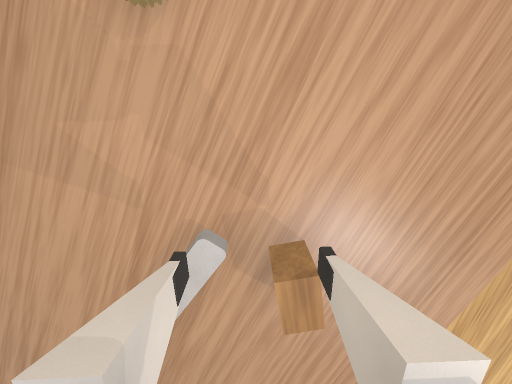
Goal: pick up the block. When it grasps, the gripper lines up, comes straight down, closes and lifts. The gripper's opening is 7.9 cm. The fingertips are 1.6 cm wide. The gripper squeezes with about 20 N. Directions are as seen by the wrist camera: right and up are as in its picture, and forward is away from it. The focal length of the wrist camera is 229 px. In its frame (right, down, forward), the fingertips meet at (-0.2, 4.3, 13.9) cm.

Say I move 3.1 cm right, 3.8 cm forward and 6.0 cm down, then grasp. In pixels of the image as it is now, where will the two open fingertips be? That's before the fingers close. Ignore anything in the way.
(242, 327) and (344, 323)

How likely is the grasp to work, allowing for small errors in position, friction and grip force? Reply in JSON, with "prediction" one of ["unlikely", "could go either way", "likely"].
{"prediction": "unlikely"}
